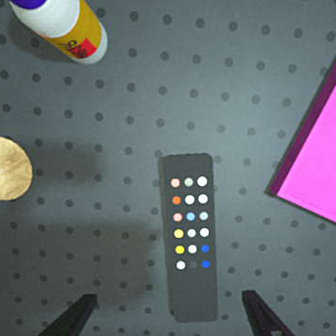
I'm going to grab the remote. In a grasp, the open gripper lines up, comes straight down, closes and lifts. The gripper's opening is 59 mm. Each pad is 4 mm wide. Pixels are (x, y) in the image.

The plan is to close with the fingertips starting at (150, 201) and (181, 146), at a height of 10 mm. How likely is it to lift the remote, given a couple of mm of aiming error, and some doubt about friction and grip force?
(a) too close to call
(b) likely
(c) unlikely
c
